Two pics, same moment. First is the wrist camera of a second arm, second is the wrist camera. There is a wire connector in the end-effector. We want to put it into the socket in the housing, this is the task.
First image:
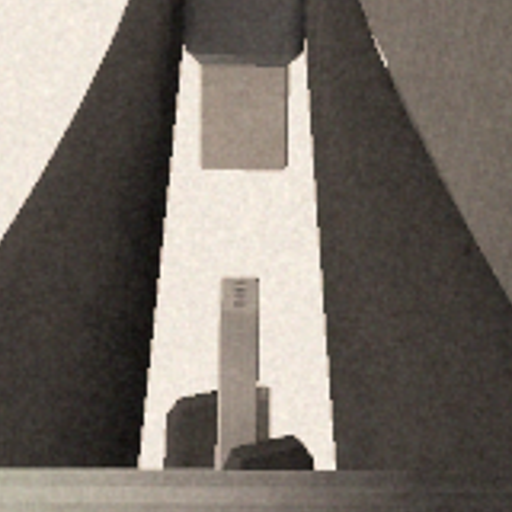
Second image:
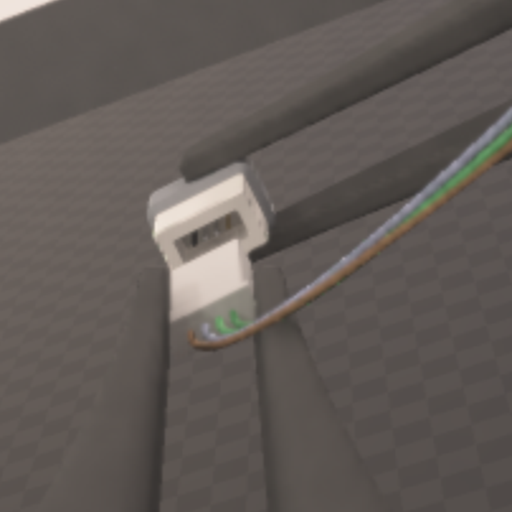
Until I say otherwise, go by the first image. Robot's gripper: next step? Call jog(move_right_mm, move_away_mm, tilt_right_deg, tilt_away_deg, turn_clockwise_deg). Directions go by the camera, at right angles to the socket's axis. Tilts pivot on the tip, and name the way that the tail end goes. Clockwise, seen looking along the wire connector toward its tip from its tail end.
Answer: jog(0.1, 0.0, 0, 0, 0)

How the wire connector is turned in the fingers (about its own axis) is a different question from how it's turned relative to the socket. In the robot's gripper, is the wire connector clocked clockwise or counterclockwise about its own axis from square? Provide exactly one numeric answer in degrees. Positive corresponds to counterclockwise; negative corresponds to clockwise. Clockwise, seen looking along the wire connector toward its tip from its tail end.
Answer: 26.6

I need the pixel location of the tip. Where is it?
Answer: [239, 293]

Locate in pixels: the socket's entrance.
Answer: [242, 148]

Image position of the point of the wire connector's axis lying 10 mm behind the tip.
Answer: [238, 375]

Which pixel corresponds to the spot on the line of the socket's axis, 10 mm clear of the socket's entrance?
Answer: [241, 234]

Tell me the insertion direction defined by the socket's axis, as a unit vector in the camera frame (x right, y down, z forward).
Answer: [0.03, -0.96, -0.28]

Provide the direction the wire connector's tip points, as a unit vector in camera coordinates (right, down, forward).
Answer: [0.03, -0.96, -0.27]

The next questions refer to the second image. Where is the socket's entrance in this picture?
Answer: [211, 238]

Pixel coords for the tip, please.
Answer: [210, 267]

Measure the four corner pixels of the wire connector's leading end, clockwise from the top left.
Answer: [169, 271], [237, 237], [251, 264], [184, 298]

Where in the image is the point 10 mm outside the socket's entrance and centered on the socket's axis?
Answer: [211, 255]

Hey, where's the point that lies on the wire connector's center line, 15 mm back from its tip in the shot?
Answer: [211, 298]

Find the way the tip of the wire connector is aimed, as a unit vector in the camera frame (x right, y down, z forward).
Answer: [-0.02, -0.38, 0.92]

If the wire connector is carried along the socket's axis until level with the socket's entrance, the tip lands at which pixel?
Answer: [210, 237]

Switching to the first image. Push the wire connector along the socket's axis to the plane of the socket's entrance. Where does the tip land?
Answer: [241, 148]

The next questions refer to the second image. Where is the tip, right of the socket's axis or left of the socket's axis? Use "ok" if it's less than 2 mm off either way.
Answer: ok
